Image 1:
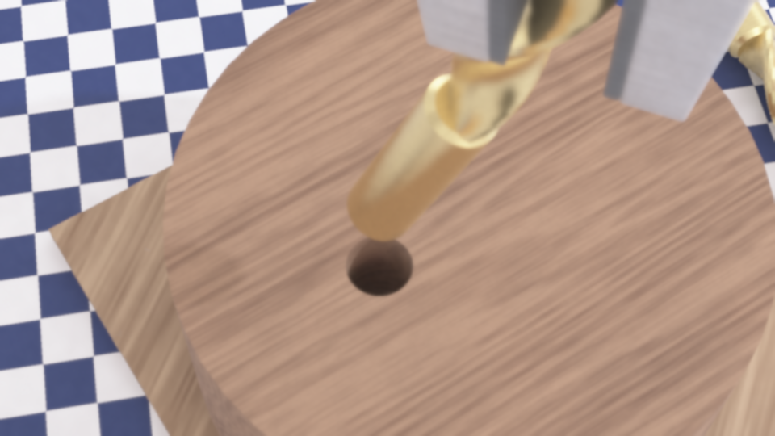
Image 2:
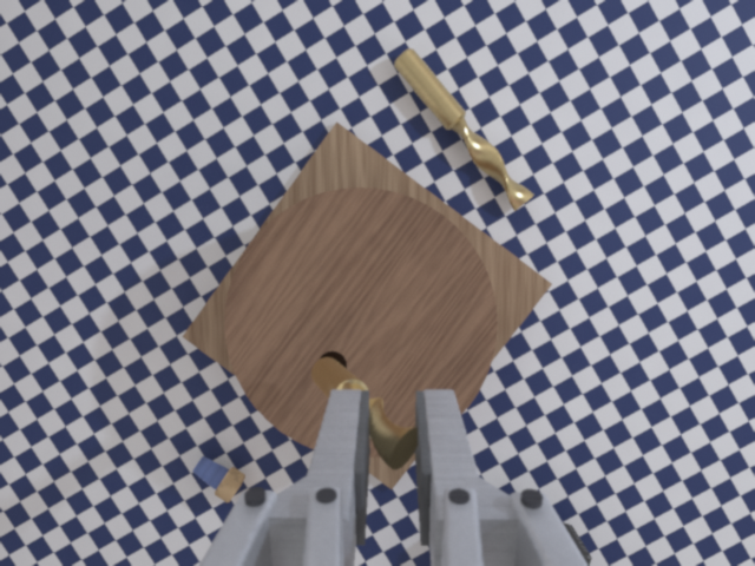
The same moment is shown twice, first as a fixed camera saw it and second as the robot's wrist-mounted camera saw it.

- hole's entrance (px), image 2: (332, 365)
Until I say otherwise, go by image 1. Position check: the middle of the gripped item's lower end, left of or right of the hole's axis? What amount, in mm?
left, 0.3 mm
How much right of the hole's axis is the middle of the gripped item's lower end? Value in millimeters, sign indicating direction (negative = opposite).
-0.3
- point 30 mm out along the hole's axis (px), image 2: (324, 382)
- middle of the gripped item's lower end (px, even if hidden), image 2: (325, 371)
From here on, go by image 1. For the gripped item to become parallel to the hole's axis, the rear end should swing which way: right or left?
left
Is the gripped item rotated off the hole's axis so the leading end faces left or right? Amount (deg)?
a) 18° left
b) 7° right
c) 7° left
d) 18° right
a
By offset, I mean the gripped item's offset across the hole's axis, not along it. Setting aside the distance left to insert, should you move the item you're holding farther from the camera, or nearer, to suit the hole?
Nearer
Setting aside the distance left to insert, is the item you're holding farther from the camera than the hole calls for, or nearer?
Farther
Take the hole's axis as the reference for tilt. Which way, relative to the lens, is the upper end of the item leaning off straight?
Toward the lens
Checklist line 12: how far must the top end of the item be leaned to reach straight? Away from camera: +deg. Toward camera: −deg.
6°
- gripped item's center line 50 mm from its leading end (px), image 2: (358, 403)
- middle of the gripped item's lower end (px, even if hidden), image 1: (378, 210)
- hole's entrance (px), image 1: (379, 265)
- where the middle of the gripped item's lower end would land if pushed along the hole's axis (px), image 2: (330, 361)
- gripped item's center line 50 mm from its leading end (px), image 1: (483, 85)
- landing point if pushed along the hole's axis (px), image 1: (377, 257)
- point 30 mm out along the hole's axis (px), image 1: (380, 188)
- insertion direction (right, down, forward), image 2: [0.02, -0.09, 1.00]
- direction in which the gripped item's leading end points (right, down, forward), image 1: [-0.32, 0.37, 0.87]
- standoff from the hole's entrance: 18.6 mm
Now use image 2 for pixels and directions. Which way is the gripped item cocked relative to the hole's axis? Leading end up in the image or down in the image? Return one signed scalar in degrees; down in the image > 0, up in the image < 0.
1
